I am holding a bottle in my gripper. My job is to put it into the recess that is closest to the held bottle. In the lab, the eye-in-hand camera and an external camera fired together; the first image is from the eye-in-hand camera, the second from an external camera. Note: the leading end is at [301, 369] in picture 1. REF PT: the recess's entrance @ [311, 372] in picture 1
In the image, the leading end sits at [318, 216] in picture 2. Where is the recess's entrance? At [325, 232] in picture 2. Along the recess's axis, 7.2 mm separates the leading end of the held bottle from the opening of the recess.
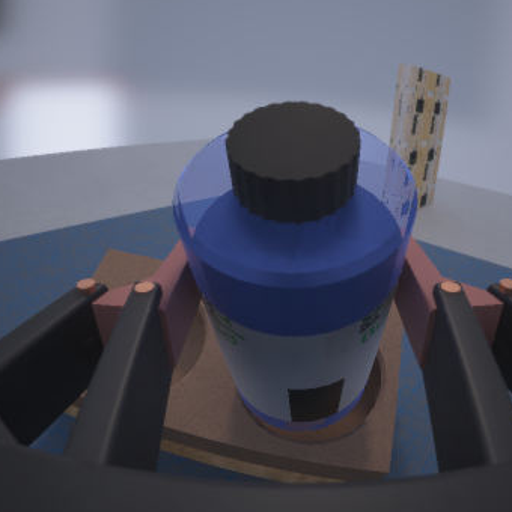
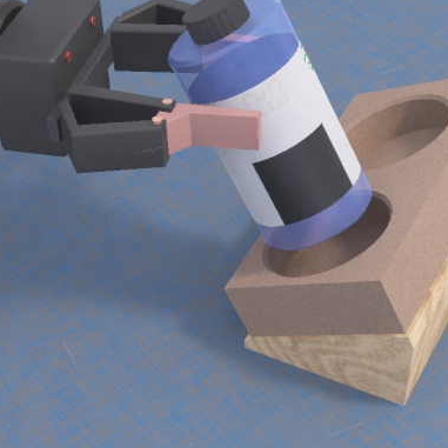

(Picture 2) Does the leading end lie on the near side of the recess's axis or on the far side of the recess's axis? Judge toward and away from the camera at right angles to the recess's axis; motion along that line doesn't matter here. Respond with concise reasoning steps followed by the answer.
Picture 2: leading end at [318, 216], recess at [325, 232]
Picture 1: leading end at [301, 369], recess at [311, 372]
Let g be the gap along the axis, d the offset away from picture 2's camera, and s the offset to the right in picture 2
s ≈ 0.3 mm
In picture 2 it looks 8.7 mm out along the axis: 0.87 g + 0.5 d = 8.7
In picture 1 it looks -4.4 mm across the axis (right is positive): -0.85 d - 0.52 s = -4.4
Solving: g = 7.1 mm, d = 5.0 mm
Final answer: far side

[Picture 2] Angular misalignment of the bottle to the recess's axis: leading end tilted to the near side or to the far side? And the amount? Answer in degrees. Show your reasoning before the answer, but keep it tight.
Leading end at [318, 216]
50 mm back along its center line: [276, 134]
If it were straight, that would be at [278, 134]
The difference has a component of 1.4 px to the far side
At about 0.89 px/mm, that's 1.4 / 0.89 = 1.6 mm
Its back end leans asin(1.6 / 50) = 2° that way, so its leading end points to the near side
Final answer: 2 degrees to the near side

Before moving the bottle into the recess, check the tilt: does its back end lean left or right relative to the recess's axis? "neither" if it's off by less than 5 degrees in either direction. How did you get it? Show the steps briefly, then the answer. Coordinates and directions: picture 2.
Leading end at [318, 216]
50 mm back along its center line: [276, 134]
If it were straight, that would be at [278, 134]
The difference has a component of 1.6 px left
At about 2.13 px/mm, that's 1.6 / 2.13 = 0.8 mm
Its back end leans asin(0.8 / 50) = 1° that way, so its leading end points right
Final answer: neither
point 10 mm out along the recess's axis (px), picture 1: [311, 363]
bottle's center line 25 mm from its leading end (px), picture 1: [300, 345]
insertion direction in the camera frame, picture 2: [0.47, 0.74, 0.48]
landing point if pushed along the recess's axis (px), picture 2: [324, 227]
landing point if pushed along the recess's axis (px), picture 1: [300, 376]

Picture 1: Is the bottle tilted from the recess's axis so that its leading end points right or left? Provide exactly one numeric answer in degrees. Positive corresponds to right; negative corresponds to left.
1
